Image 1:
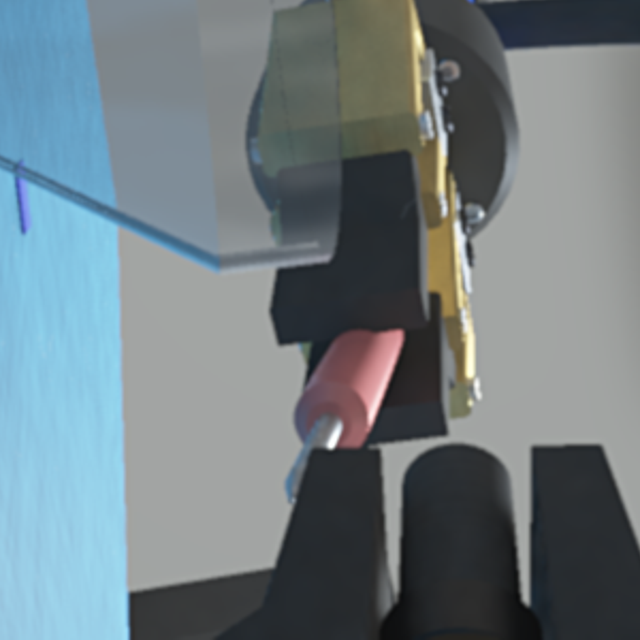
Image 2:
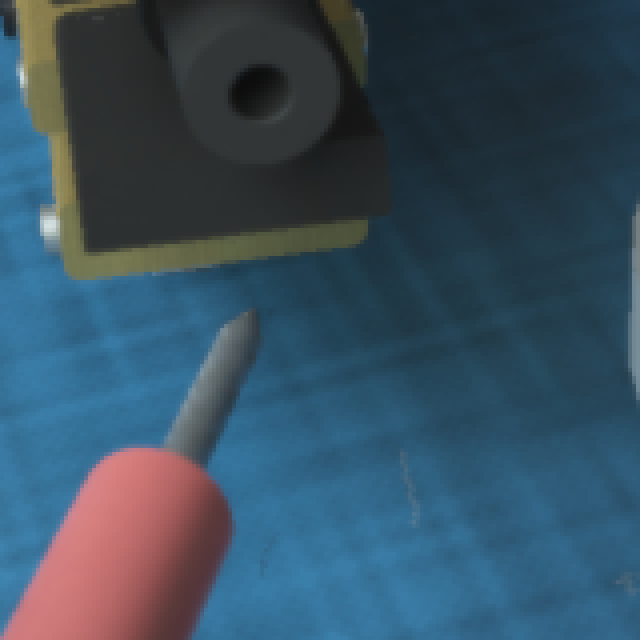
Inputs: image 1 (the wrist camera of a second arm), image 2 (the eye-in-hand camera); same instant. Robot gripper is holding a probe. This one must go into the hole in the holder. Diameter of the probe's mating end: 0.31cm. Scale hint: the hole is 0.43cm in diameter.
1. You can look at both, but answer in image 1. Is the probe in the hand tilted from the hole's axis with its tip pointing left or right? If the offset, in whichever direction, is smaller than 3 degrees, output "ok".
Left
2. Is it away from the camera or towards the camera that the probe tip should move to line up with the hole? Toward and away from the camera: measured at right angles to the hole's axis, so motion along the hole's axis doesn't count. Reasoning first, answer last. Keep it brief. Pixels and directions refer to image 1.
Image 1: tip at (290, 501), hole at (456, 487)
Image 2: tip at (254, 310), hole at (261, 94)
Let g be the gap along the axis, d the offset away from image 1's camera, and s the offset to the right in image 1
s ≈ -16.8 mm
In image 1 it looks -1.2 mm out along the axis: 0.64 g - 0.76 d - 0.08 s = -1.2
In image 2 it looks -5.7 mm across the axis (right is positive): -0.99 d + 0.1 s = -5.7
Solving: g = 0.8 mm, d = 4.1 mm
Final answer: Towards
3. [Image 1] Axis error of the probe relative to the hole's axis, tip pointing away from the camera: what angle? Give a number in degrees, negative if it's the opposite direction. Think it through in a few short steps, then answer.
Tip at (290, 501)
50 mm back along its center line: (353, 374)
If it were straight, that would be at (330, 261)
The difference has a component of 99.3 px away from the camera
At about 5.95 px/mm, that's 99.3 / 5.95 = 16.7 mm
Its back end leans asin(16.7 / 50) = 20° that way, so its tip points towards the camera
Final answer: -20
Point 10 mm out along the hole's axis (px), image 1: (455, 426)
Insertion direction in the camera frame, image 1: [-0.04, 0.40, -0.92]
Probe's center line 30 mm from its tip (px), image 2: (149, 530)
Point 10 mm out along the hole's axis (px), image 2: (282, 153)
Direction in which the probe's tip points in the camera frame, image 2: [0.39, -0.36, 0.85]
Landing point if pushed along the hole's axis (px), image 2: (252, 305)
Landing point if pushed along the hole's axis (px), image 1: (289, 506)
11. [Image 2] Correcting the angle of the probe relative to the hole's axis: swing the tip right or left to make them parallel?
Left
